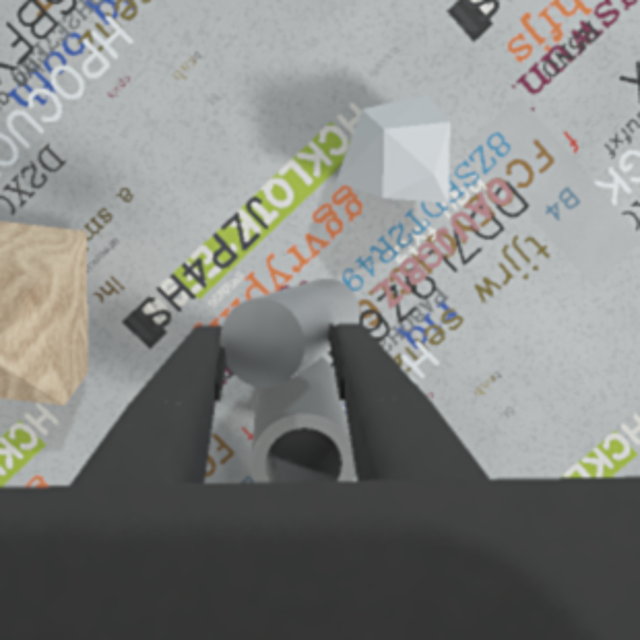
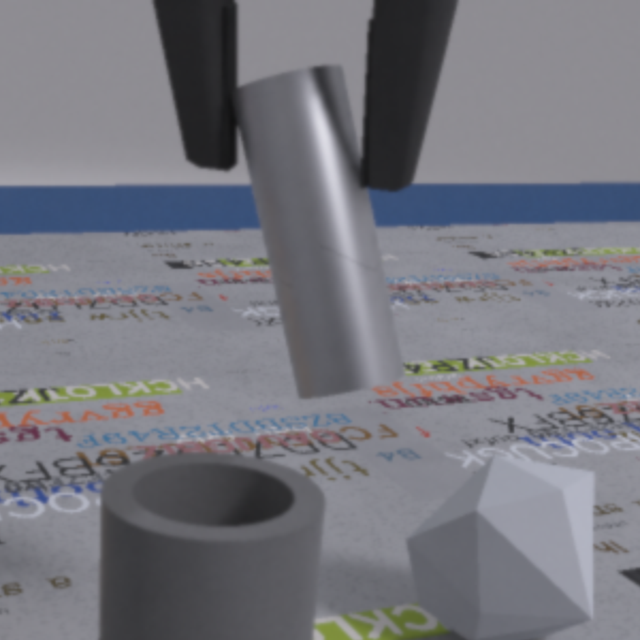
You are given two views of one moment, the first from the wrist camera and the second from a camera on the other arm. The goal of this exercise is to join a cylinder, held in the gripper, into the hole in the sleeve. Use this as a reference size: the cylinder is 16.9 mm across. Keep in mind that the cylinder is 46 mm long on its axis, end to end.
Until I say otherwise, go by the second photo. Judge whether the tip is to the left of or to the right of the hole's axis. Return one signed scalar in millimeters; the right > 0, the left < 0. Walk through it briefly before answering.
Tip at [351, 385], hole at [213, 493]
Gap along the axis ≈ 3.1 mm
Pushed straight in, it lands at [349, 404]
Its miss has a component of 127.5 px to the right
Scale that way ≈ 7.05 px/mm
Offset = 127.5 / 7.05 = 18.1 mm
=> +18.1
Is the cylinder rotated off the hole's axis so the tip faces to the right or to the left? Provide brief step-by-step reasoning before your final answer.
Tip at [351, 385]
30 mm back along its center line: [310, 191]
If it were straight, that would be at [370, 189]
The difference has a component of 58.8 px to the left
At about 6.75 px/mm, that's 58.8 / 6.75 = 8.7 mm
Its back end leans asin(8.7 / 30) = 17° that way, so its tip points to the right
=> right
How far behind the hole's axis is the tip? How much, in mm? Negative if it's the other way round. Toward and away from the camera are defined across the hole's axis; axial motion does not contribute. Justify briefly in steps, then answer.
The second photo: tip at [351, 385], hole at [213, 493]
The first photo: tip at [327, 311], hole at [303, 464]
Let g be the gap along the axis, d the offset away from the second photo's camera, and s the offset to the right in the second photo
s ≈ 18.1 mm
In the second photo it looks 17.8 mm out along the axis: 0.92 g + 0.39 d - 0.02 s = 17.8
In the first photo it looks -36.3 mm out along the axis: 0.45 g - 0.87 d - 0.19 s = -36.3
Solving: g = 3.1 mm, d = 39.4 mm
=> +39.4
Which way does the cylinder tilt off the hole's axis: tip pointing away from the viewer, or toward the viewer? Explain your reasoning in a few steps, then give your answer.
If it were straight, the cylinder would be seen about 72° from end-on
It's seen about 84° from end-on
Its back end leans 84 - 72 = 12° away from the viewer, so its tip points toward the viewer
=> toward
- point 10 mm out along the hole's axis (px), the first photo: [305, 483]
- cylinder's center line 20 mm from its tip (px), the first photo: [303, 322]
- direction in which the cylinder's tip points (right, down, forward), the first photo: [0.32, -0.03, 0.95]
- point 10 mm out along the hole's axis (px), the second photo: [217, 419]
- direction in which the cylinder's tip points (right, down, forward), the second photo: [0.22, 0.96, 0.19]
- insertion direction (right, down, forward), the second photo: [-0.07, 0.92, 0.40]
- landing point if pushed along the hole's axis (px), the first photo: [326, 308]
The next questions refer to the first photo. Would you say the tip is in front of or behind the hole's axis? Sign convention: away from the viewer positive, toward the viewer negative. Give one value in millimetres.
-41.5
